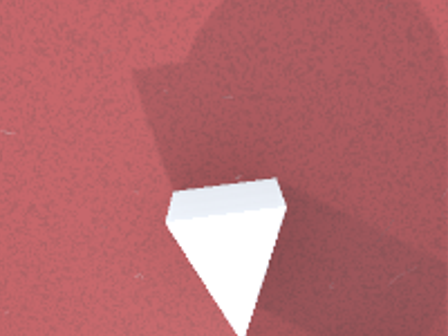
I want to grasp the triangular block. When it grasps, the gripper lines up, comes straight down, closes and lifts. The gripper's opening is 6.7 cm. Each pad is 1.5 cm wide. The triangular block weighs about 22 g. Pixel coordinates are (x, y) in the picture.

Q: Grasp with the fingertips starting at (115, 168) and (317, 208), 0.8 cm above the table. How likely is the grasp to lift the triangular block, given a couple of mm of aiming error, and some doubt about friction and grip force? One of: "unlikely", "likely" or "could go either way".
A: could go either way
